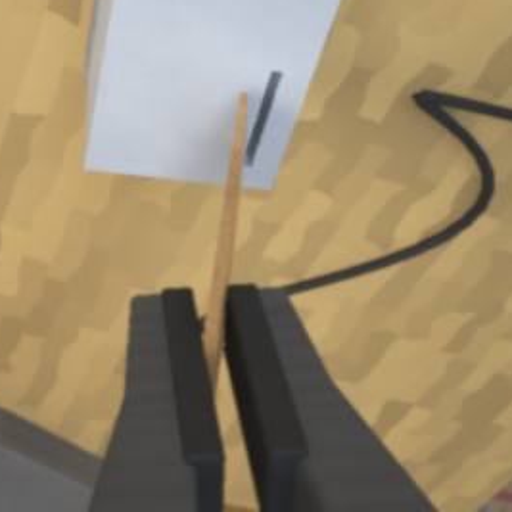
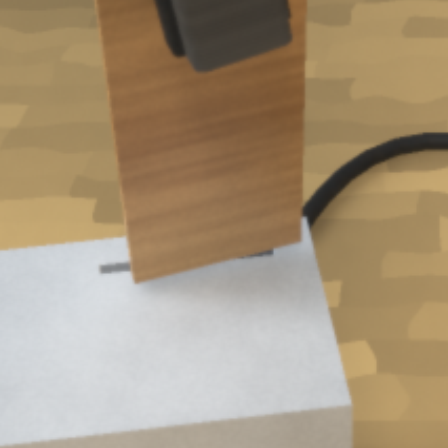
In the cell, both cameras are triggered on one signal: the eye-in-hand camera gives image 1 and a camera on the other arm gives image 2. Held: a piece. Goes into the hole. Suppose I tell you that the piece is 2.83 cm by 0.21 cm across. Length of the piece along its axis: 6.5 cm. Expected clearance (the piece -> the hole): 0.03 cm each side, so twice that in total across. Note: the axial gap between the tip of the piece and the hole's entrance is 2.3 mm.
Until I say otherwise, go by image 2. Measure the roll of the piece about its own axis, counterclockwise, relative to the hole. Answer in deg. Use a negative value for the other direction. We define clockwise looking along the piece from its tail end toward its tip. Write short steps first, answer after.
Across its tip, its midline runs from [133, 280] to [299, 238]
Matched to the hole, that would run from [130, 267] to [303, 250]
So it's rolled about 11° counterclockwise
Answer: 11

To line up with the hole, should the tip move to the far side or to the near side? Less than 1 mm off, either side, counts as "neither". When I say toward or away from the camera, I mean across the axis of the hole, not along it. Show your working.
Image 2: tip at [217, 259], hole at [187, 258]
Image 1: tip at [241, 141], hole at [261, 121]
Let g be the gap along the axis, d the offset away from image 2's camera, and s the offset to the right in image 2
s ≈ 4.8 mm
In image 2 it looks -0.5 mm out along the axis: 0.81 g + 0.58 d - 0.01 s = -0.5
In image 1 it looks -6.0 mm across the axis (right is positive): 0.86 d - 0.51 s = -6.0
Solving: g = 2.4 mm, d = -4.1 mm
Answer: Far side

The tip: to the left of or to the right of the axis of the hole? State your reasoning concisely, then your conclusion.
Tip at [217, 259], hole at [187, 258]
Gap along the axis ≈ 2.3 mm
Pushed straight in, it lands at [218, 270]
Its miss has a component of 29.3 px right
Scale that way ≈ 6.07 px/mm
Offset = 29.3 / 6.07 = 4.8 mm
Answer: Right

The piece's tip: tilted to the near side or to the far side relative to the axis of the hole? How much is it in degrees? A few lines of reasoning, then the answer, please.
If it were straight, the piece would be seen about 54° from end-on
It's seen about 40° from end-on
Its tail end leans 54 - 40 = 14° to the near side, so its tip points to the far side
Answer: Far side, 14°
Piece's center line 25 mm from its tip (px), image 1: [231, 211]
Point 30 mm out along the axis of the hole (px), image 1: [290, 211]
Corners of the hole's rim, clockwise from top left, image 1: [272, 71], [283, 72], [250, 167], [240, 166]
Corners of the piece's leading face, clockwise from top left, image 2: [131, 275], [297, 233], [301, 242], [134, 285]
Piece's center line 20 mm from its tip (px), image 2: [212, 174]
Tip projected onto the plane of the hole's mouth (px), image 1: [239, 135]

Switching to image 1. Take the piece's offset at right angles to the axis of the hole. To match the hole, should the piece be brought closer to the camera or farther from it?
Closer

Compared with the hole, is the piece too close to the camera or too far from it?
Too far

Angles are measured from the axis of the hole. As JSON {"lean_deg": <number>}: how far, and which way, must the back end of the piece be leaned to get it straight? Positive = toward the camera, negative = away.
{"lean_deg": -6}
